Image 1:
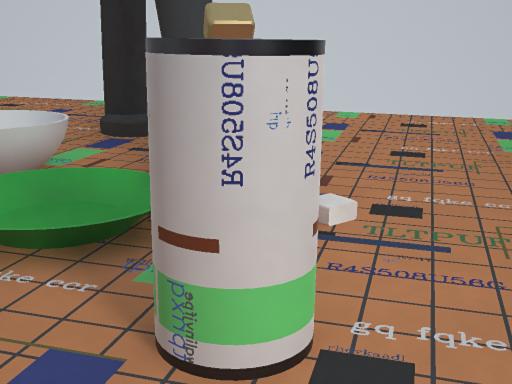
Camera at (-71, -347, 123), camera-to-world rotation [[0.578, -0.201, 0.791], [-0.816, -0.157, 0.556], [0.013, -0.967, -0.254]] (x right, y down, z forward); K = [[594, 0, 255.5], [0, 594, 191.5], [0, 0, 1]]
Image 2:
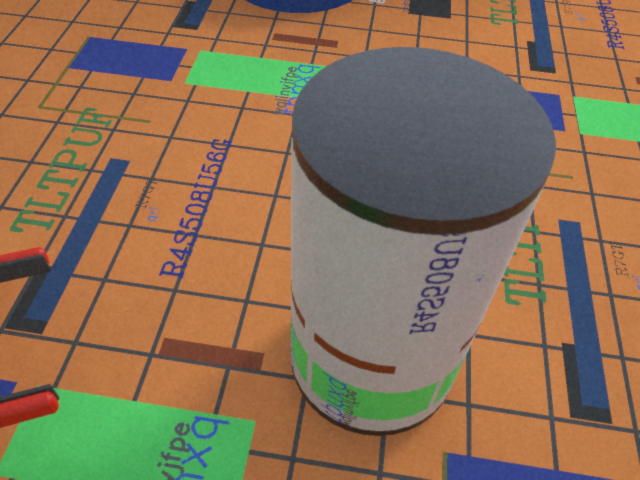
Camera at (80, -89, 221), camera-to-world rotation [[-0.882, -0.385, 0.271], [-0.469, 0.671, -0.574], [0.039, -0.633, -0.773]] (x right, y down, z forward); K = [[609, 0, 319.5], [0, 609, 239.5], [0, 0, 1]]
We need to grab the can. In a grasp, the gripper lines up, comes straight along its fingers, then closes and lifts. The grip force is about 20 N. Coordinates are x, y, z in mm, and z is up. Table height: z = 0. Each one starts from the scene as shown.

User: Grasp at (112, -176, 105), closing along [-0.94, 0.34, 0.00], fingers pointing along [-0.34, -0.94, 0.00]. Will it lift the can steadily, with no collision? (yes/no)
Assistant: no

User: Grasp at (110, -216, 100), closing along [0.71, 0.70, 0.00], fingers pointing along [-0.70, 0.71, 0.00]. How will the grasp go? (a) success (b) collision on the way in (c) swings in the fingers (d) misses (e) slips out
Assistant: b
